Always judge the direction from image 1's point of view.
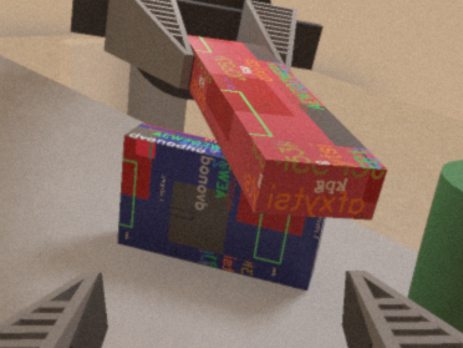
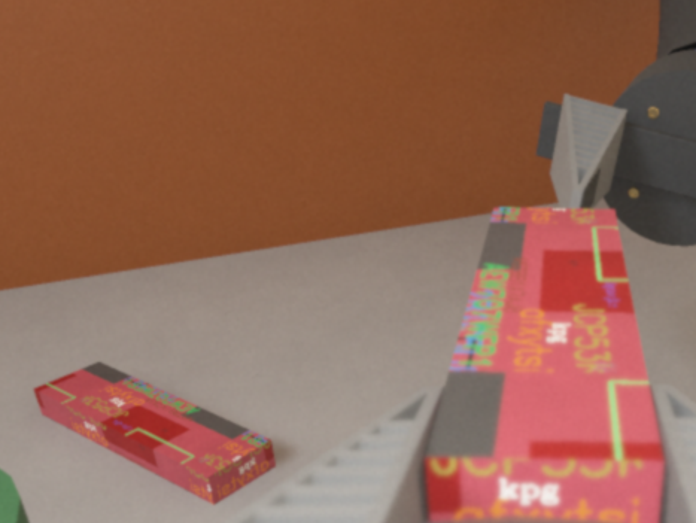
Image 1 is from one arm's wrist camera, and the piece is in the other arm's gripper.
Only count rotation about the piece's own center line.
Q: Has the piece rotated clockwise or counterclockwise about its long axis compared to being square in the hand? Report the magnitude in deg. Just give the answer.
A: Counterclockwise, 2°
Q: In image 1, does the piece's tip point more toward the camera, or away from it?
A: Toward
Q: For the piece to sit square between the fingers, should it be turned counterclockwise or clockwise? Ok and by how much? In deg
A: Clockwise, 2°
